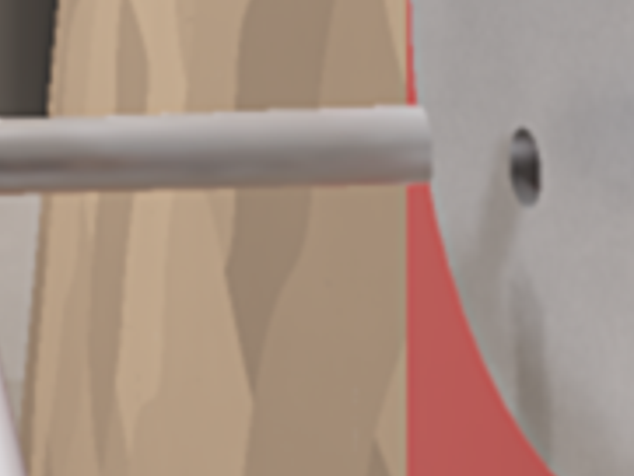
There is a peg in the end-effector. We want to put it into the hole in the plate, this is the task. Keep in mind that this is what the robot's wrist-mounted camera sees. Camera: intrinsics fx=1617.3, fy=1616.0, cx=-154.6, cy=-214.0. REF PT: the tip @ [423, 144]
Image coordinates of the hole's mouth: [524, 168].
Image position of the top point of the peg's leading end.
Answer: [419, 106]

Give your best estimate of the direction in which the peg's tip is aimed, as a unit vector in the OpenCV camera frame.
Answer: [0.99, -0.06, -0.12]

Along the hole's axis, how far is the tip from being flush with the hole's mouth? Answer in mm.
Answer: 8 mm

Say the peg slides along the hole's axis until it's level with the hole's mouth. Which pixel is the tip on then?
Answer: [514, 146]

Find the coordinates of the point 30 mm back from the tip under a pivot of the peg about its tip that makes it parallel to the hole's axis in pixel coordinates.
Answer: [77, 138]

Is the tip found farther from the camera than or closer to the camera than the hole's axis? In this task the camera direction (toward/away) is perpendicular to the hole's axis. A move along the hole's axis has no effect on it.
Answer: Farther

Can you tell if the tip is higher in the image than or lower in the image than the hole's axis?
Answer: Higher

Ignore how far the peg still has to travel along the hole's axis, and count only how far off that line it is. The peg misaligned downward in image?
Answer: No

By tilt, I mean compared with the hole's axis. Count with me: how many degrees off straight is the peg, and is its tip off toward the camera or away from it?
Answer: 7 degrees, toward the camera.

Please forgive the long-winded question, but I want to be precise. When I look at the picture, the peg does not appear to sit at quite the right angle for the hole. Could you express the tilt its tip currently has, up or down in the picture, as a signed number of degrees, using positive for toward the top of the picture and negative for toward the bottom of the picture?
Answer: +3°

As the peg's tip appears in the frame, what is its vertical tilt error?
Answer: Tip tilted up
